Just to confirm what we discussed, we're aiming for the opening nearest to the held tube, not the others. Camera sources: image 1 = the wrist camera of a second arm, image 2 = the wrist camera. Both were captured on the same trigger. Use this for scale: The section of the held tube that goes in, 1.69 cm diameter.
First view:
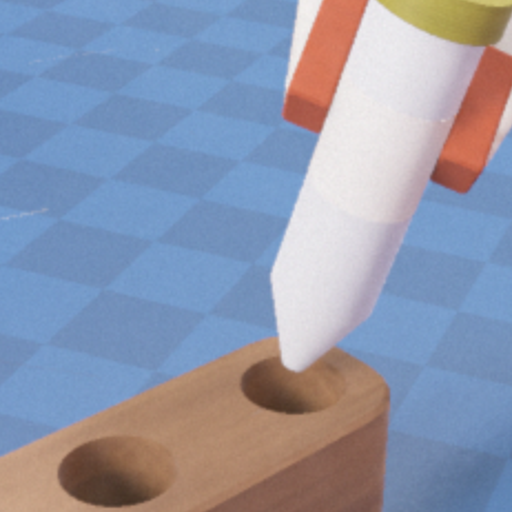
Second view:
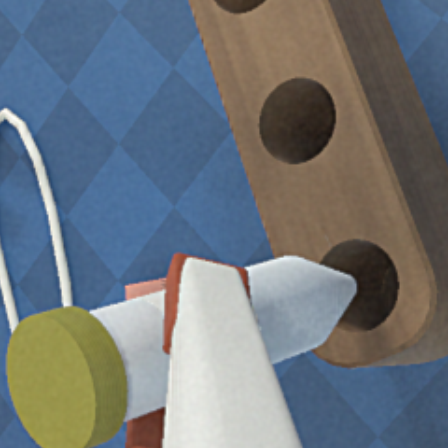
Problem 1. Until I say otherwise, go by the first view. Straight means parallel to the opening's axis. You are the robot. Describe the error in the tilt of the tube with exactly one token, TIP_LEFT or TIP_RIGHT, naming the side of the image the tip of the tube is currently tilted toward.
TIP_LEFT
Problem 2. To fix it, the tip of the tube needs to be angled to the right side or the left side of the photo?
It needs to be angled to the right side.
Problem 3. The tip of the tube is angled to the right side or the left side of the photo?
It is angled to the left side.
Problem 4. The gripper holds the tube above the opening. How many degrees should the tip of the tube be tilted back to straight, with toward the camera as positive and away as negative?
+5°
